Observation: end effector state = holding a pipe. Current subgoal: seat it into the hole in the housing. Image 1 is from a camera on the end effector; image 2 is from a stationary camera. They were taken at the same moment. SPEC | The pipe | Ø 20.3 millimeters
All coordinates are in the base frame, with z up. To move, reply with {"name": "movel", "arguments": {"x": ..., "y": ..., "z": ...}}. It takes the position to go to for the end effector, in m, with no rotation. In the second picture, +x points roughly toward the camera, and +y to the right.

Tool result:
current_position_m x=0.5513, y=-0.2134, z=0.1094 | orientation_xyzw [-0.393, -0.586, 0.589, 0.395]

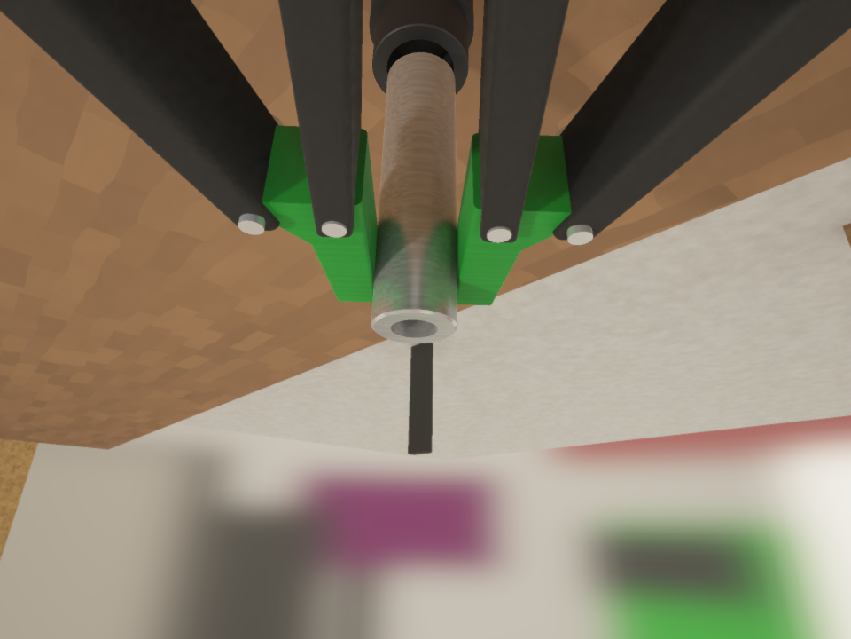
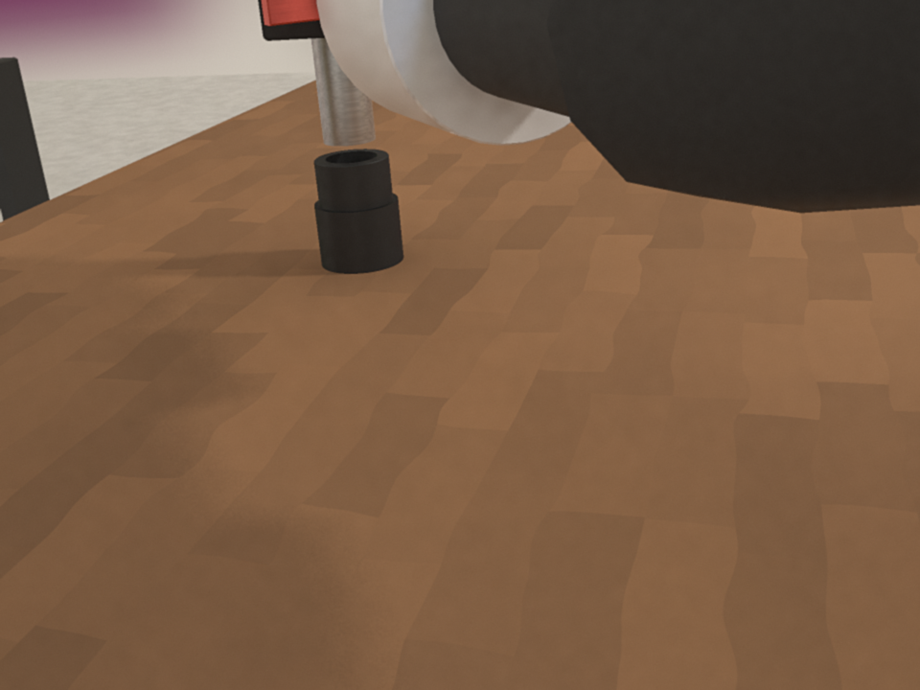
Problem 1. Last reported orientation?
[-0.393, -0.586, 0.589, 0.395]

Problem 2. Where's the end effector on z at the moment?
0.1094
